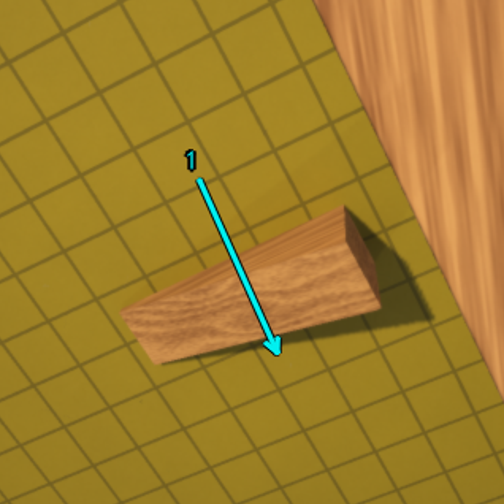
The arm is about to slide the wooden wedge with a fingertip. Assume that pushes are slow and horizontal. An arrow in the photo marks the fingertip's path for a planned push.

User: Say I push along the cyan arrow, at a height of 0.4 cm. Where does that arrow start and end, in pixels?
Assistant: From (199, 180) to (277, 352)

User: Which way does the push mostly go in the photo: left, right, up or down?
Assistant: down

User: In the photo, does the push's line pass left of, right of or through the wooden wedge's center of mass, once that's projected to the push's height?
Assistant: Left of it

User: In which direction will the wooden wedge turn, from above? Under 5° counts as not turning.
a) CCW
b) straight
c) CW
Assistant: a
